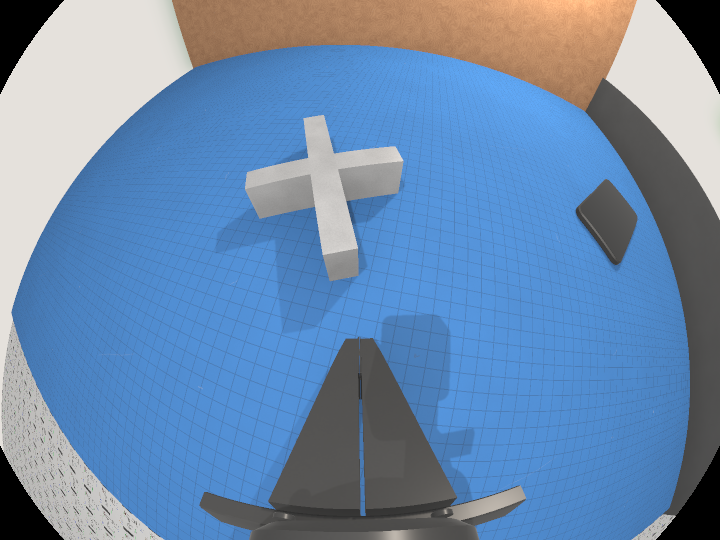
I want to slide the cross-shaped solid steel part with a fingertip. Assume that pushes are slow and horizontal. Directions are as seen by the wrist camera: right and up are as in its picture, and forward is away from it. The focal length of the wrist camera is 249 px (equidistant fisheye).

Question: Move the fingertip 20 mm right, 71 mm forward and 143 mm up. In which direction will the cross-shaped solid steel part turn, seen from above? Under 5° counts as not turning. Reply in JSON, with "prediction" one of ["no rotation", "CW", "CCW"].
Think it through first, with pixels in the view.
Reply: The push goes from (359, 350) to (383, 153).
In the view, it goes mostly up.
The center of mass is at (325, 180). Projected to the push's height, it's at (326, 189).
The push's line passes right of the center of mass.
Pushing up, right of the center of mass, turns it counterclockwise.
Answer: {"prediction": "CCW"}
